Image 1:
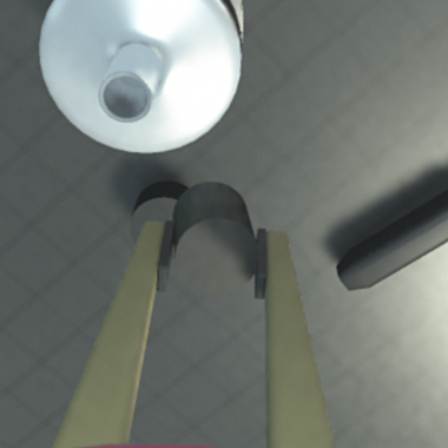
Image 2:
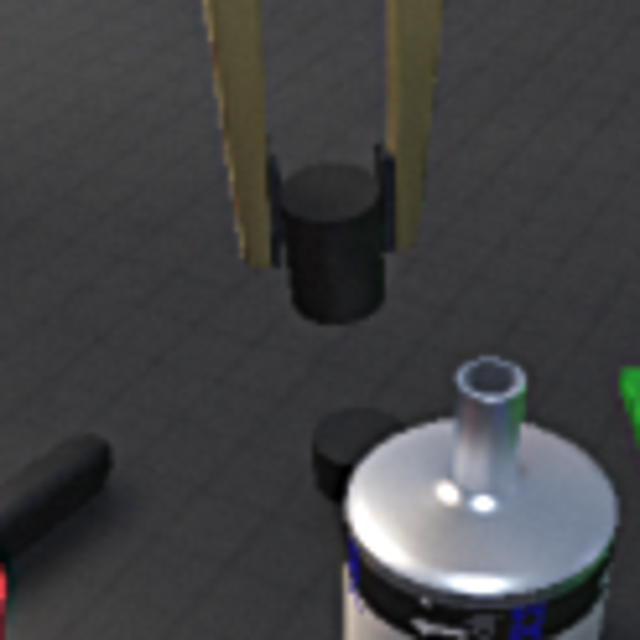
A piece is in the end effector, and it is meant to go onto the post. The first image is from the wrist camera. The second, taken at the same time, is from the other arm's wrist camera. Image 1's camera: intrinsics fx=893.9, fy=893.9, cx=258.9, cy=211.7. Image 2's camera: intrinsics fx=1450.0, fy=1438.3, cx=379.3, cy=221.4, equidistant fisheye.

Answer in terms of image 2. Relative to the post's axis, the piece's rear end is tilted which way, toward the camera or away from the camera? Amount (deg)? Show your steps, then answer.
If it were straight, the piece would be seen about 57° from end-on
It's seen about 49° from end-on
Its rear end leans 57 - 49 = 8° toward the camera, so its leading end points away from the camera
=> Toward, 8 degrees
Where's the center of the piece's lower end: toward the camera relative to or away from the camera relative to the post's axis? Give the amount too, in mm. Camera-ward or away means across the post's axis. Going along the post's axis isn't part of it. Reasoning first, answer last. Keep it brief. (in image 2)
Image 2: leading end at (338, 295), post at (490, 378)
Image 1: leading end at (210, 216), post at (125, 97)
Let g be the gap along the axis, d the offset away from image 2's camera, and s the offset to the right in image 2
s ≈ -24.6 mm
In image 2 it looks 11.9 mm out along the axis: 0.81 g + 0.59 d + 0.04 s = 11.9
In image 1 it looks 16.2 mm out along the axis: 0.35 g + 0.94 d + 0.02 s = 16.2
Solving: g = 4.1 mm, d = 16.2 mm
=> Away, 16.2 mm
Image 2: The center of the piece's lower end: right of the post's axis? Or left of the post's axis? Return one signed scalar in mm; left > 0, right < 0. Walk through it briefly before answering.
Leading end at (338, 295), post at (490, 378)
Gap along the axis ≈ 4.2 mm
Pushed straight on, it lands at (338, 316)
Its miss has a component of 153.4 px left
Scale that way ≈ 6.24 px/mm
Offset = 153.4 / 6.24 = 24.6 mm
=> 24.6
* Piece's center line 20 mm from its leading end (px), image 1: (216, 254)
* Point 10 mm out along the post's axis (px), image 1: (118, 115)
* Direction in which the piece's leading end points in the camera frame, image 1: [-0.11, -0.35, 0.93]
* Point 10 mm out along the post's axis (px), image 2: (494, 325)
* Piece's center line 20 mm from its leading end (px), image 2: (329, 198)
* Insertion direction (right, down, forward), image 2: [-0.01, 0.86, 0.50]
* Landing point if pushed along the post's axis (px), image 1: (211, 207)
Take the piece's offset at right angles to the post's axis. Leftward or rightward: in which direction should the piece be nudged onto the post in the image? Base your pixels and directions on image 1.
Leftward
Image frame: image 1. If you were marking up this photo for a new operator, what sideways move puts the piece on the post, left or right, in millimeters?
Left, 21.8 mm
